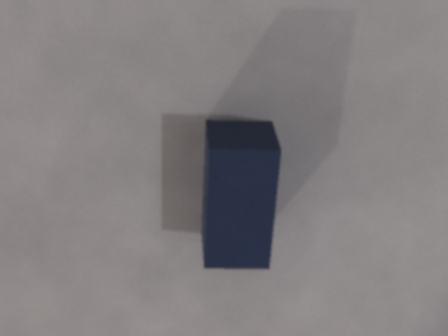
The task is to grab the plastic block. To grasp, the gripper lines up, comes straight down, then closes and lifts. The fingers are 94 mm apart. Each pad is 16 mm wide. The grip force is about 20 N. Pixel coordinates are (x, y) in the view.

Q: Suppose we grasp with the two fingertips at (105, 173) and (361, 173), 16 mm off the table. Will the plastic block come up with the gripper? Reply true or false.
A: true
